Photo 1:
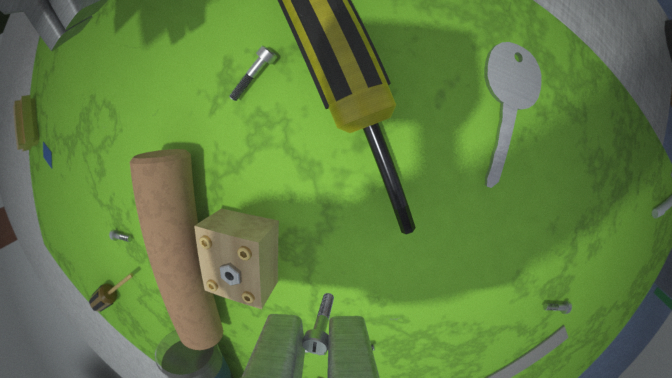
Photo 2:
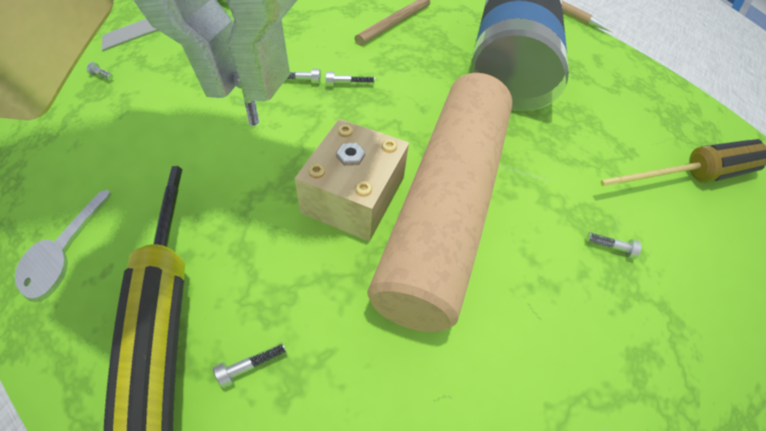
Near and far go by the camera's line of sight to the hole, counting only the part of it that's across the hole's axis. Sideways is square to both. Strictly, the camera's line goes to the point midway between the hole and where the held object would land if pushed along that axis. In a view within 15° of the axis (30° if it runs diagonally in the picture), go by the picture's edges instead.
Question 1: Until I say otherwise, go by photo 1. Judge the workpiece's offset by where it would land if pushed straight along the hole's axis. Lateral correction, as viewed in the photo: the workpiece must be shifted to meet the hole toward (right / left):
Left
